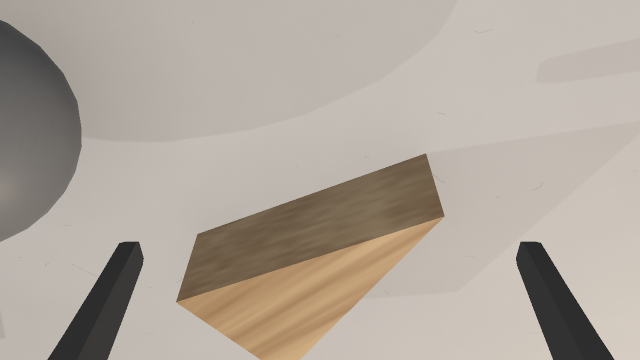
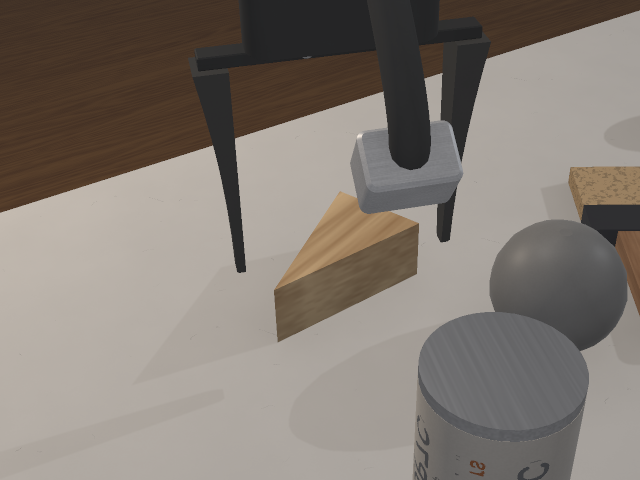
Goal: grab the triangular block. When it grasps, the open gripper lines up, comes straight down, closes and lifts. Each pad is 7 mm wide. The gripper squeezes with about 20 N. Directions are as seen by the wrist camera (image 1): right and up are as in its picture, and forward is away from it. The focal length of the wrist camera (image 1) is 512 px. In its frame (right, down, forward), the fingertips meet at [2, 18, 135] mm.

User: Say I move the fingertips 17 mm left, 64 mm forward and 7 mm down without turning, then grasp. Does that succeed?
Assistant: Yes.
